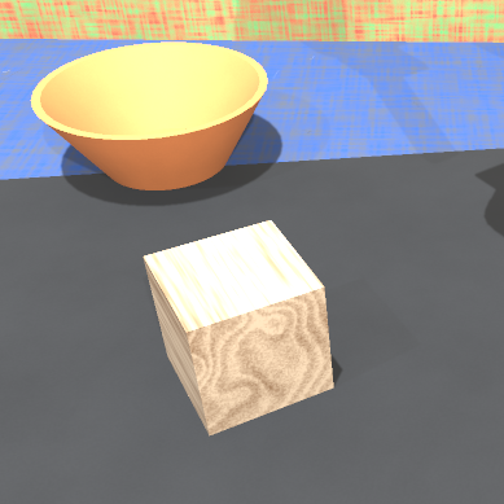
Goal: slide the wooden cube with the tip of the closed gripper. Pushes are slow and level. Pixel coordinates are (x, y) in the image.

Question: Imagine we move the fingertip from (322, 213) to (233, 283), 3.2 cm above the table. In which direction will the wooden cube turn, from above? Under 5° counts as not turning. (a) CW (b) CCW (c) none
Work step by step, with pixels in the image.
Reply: In the image, it goes mostly left.
The center of mass is at (241, 324). Projected to the push's height, it's at (236, 297).
The push's line passes above the center of mass.
Pushing left, above the center of mass, turns it counterclockwise.
Answer: b
